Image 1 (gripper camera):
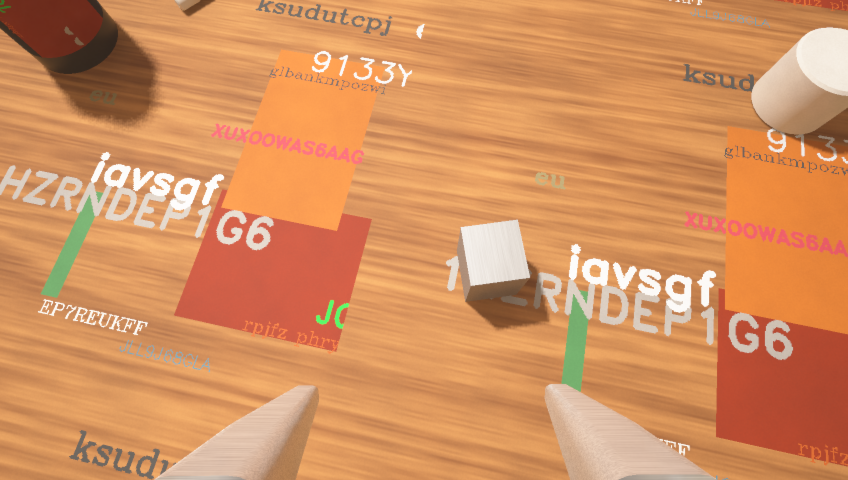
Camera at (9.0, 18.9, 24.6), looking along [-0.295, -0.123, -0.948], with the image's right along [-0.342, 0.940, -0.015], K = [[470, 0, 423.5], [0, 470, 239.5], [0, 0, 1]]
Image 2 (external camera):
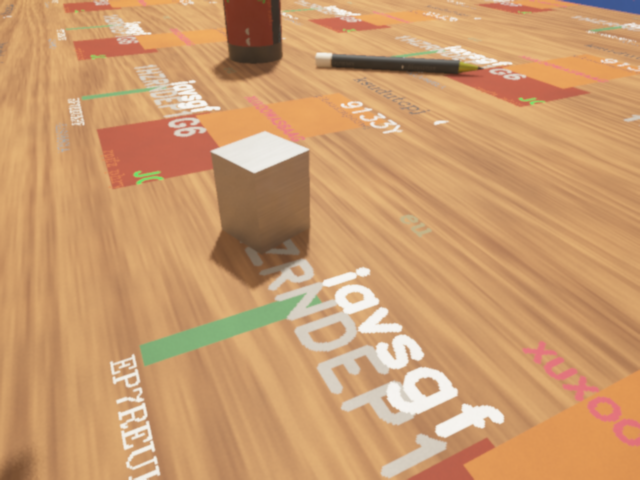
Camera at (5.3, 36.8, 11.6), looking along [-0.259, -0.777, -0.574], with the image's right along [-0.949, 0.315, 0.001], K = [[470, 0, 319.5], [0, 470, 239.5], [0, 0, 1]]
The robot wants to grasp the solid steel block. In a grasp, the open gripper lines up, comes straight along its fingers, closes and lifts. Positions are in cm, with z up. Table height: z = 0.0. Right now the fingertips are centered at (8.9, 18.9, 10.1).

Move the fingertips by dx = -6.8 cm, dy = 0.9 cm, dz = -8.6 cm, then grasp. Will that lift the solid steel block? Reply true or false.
true

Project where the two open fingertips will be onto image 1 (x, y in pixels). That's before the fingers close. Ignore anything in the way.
(428, 269) and (559, 268)

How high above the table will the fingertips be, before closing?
1.5 cm
